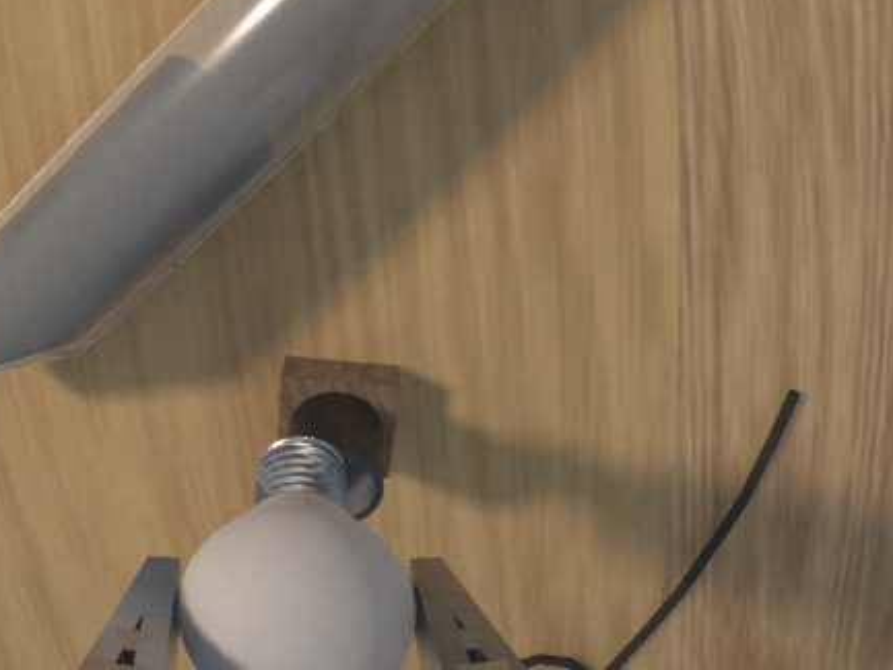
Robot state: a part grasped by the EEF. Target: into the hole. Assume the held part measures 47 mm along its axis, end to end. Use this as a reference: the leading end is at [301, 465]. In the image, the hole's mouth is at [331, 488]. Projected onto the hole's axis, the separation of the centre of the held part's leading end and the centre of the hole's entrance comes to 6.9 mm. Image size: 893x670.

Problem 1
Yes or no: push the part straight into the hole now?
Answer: No. Swing the part's tail end 3° left and 5° to the near side, pivoting on its leading end. Shift the part 5 mm right and 10 mm to the far side. Then guide it straight in.
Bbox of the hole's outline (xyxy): [288, 455, 374, 519]
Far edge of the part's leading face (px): [298, 494]
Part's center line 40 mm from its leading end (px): [295, 658]
